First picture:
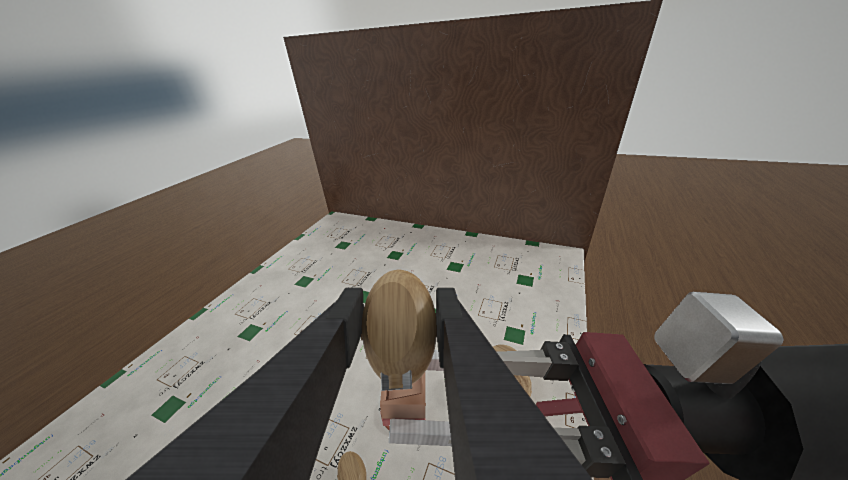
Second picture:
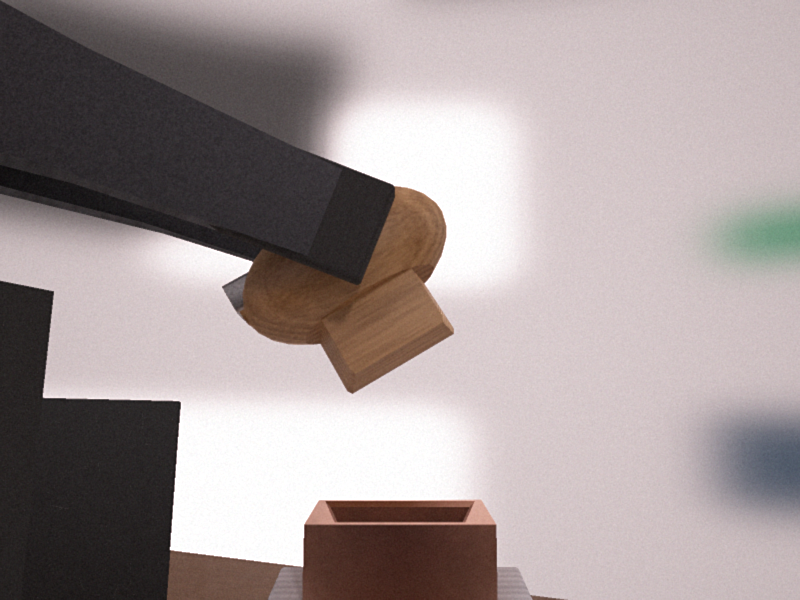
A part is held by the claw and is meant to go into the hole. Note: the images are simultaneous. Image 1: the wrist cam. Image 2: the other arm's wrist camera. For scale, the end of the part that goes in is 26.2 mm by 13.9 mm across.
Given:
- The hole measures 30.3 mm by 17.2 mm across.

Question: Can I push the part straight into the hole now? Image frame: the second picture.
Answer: Not yet. Tilt the part's back end 30° right and 15° toward the camera, pivoting on its leading end. Shift the part 5.2 mm away from the camera. Then slide it straight in.
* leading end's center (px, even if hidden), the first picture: (413, 332)
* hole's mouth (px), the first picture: (404, 371)
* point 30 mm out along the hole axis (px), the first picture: (402, 335)
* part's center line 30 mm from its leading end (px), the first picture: (394, 321)
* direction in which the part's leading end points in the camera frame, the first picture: [0.23, 0.39, 0.89]
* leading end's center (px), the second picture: (401, 355)
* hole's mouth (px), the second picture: (400, 511)
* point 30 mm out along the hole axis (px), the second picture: (400, 363)
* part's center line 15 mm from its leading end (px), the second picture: (365, 296)
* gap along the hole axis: 31.5 mm
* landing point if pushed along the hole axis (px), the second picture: (401, 517)
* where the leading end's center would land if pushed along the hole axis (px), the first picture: (414, 370)
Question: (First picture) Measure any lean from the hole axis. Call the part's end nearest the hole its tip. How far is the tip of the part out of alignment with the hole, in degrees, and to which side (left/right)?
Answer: 15 degrees, right
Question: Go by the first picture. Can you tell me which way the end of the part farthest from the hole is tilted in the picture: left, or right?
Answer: Left
